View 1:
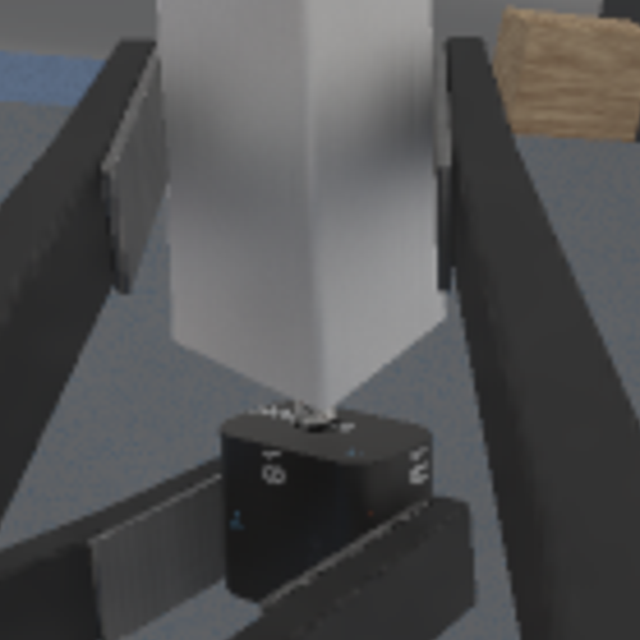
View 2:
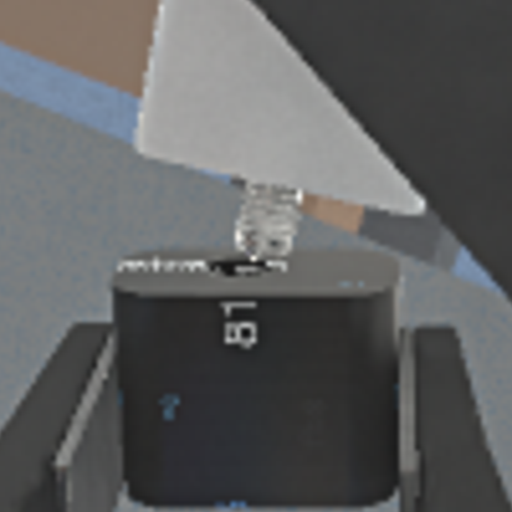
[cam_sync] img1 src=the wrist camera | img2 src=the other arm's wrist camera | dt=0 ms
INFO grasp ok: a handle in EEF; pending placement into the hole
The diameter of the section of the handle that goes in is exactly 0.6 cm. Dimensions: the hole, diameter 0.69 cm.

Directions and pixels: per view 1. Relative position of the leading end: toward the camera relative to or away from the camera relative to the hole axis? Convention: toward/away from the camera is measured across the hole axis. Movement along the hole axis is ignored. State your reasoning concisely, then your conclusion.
View 1: leading end at [315, 412], hole at [318, 424]
View 2: leading end at [262, 246], hole at [238, 266]
Let g be the gap along the axis, d the offset away from view 1's camera, and s the offset to the right in view 1
s ≈ -0.4 mm
In view 1 it looks 1.7 mm out along the axis: 0.95 g + 0.3 d = 1.7
In view 2 it looks 2.5 mm across the axis (right is positive): -0.6 d + 0.8 s = 2.5
Solving: g = 3.3 mm, d = -4.7 mm
Answer: Toward
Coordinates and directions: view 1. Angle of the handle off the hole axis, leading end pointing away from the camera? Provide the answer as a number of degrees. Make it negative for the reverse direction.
21
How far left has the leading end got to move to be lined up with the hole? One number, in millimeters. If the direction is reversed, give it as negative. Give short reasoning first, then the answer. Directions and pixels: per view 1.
Leading end at [315, 412], hole at [318, 424]
Gap along the axis ≈ 3.3 mm
Pushed straight in, it lands at [316, 435]
Its miss has a component of 2.9 px left
Scale that way ≈ 7.06 px/mm
Offset = 2.9 / 7.06 = 0.4 mm
Answer: -0.4
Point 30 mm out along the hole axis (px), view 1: [312, 218]
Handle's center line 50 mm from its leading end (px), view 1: [299, 86]
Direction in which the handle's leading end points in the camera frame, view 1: [0.01, 0.89, 0.46]
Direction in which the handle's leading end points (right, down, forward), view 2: [-0.23, 0.75, 0.62]
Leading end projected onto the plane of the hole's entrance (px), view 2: [263, 276]
